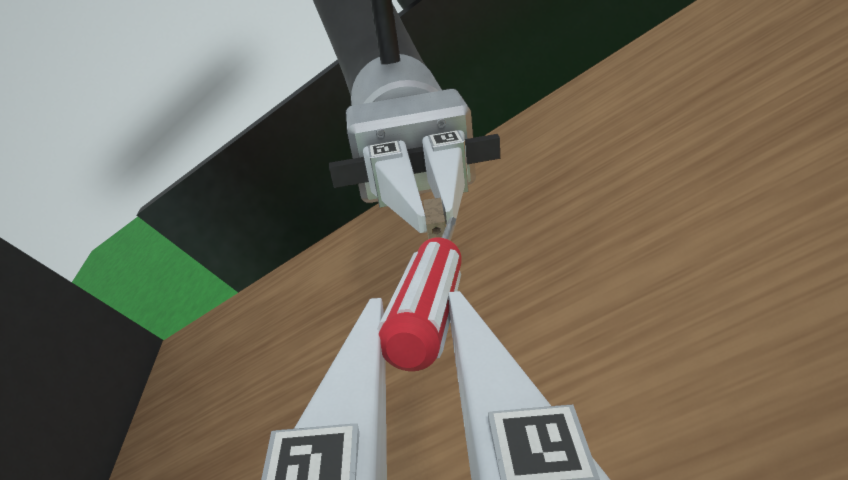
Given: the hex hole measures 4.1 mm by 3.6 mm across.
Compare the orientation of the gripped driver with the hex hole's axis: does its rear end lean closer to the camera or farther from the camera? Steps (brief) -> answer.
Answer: Leading end at x=452, y=220
50 mm back along its center line: x=437, y=264
If it were straight, that would be at x=467, y=291
The difference has a component of 27.7 px closer to the camera
At about 2.28 px/mm, that's 27.7 / 2.28 = 12.1 mm
Its rear end leans asin(12.1 / 50) = 14° that way, so its leading end points farther from the camera
So: Closer

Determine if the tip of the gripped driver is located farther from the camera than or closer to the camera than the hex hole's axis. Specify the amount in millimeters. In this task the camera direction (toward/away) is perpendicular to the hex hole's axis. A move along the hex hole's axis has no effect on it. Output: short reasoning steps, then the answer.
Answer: Leading end at x=452, y=220, hex hole at x=436, y=231
Gap along the axis ≈ 1.5 mm
Pushed straight in, it lands at x=452, y=218
Its miss has a component of 9.4 px closer to the camera
Scale that way ≈ 1.95 px/mm
Offset = 9.4 / 1.95 = 4.8 mm
So: Closer, 4.8 mm

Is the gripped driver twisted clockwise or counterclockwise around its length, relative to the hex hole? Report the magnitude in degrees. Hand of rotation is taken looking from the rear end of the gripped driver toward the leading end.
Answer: Unclear from this view: somewhere between 30° clockwise and 3° counterclockwise. A closer look or another angle would help.

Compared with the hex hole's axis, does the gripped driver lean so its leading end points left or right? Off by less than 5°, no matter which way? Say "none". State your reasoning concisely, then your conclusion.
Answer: Leading end at x=452, y=220
50 mm back along its center line: x=437, y=264
If it were straight, that would be at x=467, y=291
The difference has a component of 25.0 px left
At about 2.85 px/mm, that's 25.0 / 2.85 = 8.8 mm
Its rear end leans asin(8.8 / 50) = 10° that way, so its leading end points right
So: Right

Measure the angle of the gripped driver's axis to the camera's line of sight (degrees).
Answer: 19°

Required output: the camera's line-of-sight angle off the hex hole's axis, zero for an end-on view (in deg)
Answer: 32°

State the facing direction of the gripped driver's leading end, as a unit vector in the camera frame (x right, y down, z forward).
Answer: [0.16, -0.34, 0.93]

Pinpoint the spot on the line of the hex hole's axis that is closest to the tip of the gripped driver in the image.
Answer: x=436, y=232

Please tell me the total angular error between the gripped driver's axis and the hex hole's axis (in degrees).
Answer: 17°
